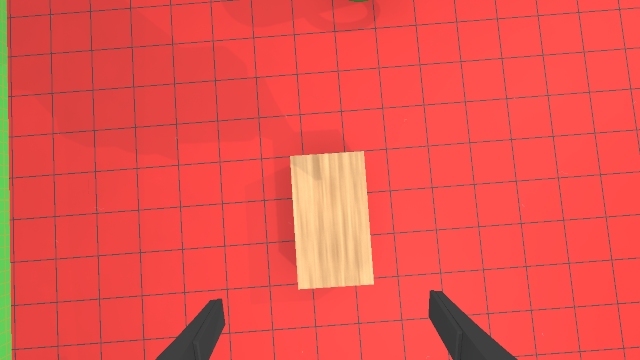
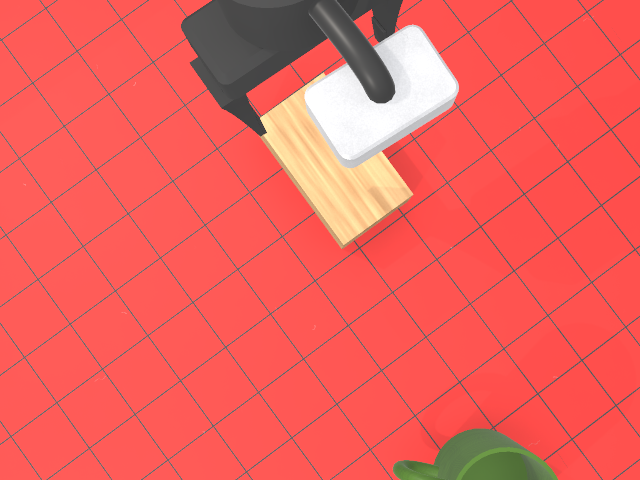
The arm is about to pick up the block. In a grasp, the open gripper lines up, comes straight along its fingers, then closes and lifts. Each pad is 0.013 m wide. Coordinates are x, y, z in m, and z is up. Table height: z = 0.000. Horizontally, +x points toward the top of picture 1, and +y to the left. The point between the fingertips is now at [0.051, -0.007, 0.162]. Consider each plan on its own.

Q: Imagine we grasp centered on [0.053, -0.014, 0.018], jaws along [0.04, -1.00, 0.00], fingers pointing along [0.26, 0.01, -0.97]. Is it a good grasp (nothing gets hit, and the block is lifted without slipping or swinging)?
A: Yes

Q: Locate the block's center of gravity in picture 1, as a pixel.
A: [330, 217]

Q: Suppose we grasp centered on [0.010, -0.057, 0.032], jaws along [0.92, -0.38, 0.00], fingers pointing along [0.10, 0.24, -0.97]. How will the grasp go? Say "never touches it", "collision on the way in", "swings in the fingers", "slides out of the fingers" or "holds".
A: never touches it

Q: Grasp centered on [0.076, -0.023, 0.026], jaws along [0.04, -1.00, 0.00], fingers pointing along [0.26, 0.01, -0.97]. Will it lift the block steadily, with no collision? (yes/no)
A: yes

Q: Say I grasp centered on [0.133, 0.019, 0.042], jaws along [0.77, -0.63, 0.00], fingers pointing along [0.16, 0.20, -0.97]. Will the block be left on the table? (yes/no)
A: yes

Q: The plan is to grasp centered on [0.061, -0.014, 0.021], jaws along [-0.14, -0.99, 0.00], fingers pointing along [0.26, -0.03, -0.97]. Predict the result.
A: It's held firmly, and lifts cleanly.

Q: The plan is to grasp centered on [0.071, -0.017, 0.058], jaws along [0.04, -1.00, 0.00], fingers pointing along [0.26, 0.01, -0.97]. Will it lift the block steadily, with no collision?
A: No.

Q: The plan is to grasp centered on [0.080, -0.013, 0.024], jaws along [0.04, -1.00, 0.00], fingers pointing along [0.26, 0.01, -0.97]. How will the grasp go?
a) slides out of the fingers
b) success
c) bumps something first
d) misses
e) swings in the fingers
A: b
